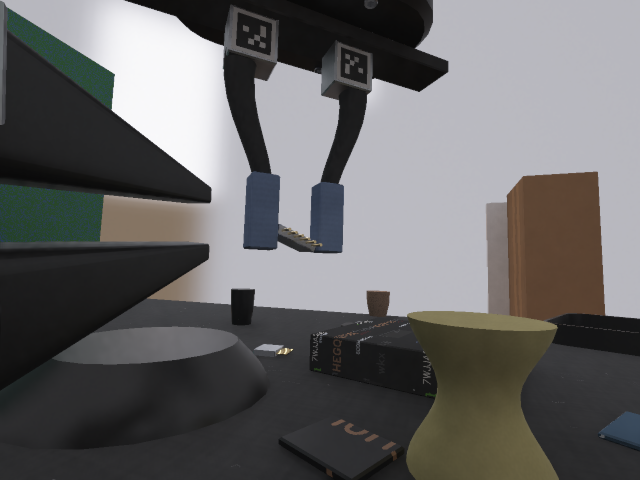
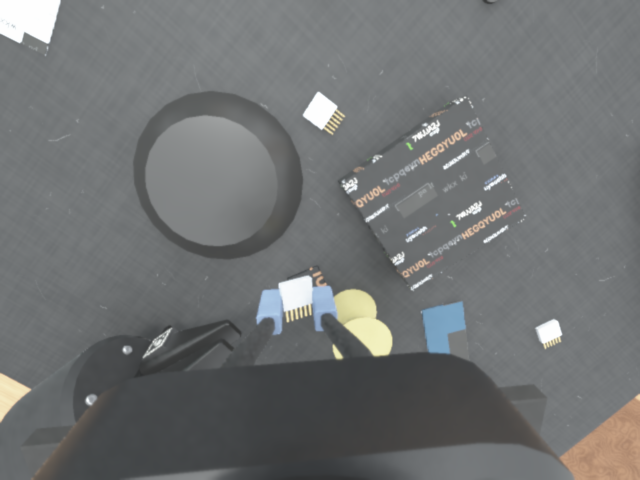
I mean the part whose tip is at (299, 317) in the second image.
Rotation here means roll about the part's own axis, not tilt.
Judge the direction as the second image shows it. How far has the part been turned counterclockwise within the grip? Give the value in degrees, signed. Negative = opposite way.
+21
